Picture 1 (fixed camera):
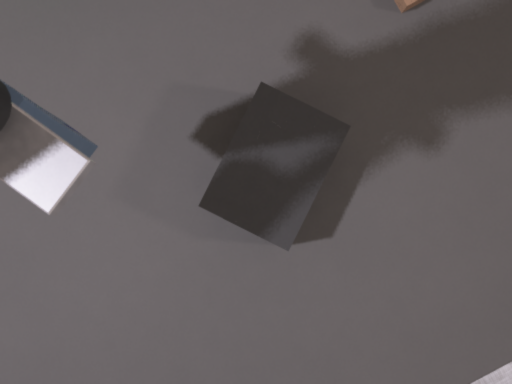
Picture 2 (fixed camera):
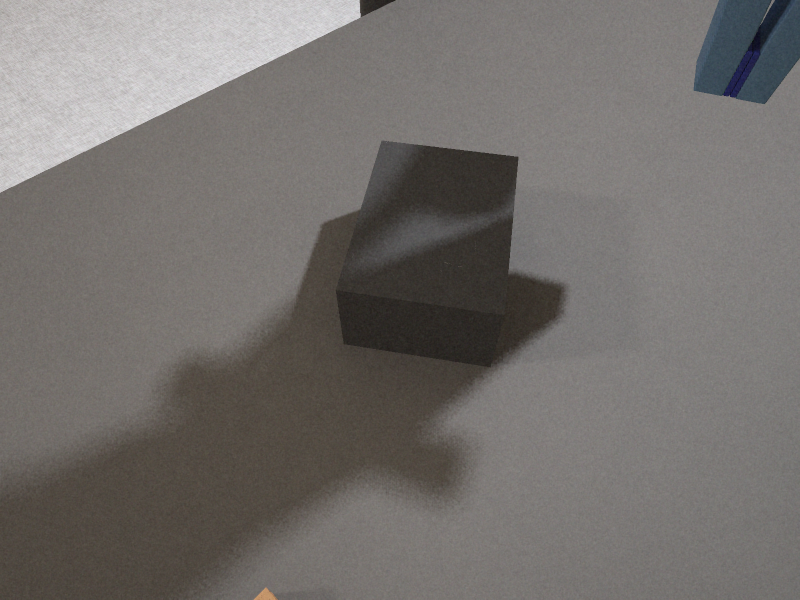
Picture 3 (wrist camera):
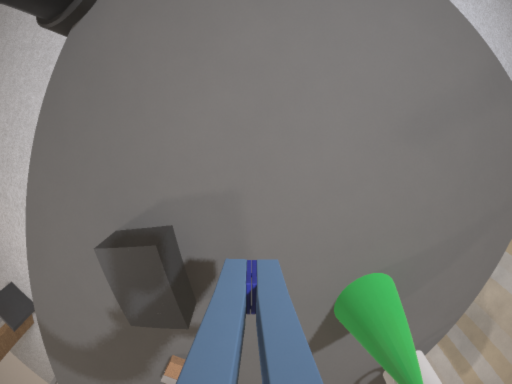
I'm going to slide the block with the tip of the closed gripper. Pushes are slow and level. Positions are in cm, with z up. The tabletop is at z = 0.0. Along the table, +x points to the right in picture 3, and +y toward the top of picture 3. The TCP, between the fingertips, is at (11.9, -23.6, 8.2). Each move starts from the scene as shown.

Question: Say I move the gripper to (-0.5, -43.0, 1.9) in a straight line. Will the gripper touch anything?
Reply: No.

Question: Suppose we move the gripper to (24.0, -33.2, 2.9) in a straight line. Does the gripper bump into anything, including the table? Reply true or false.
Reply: true

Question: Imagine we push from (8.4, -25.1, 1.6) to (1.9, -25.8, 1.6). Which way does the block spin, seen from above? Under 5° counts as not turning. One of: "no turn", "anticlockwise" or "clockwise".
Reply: anticlockwise

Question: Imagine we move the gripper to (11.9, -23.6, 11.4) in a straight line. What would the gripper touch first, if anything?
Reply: Nothing

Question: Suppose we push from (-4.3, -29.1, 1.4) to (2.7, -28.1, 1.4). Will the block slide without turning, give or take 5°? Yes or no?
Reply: No
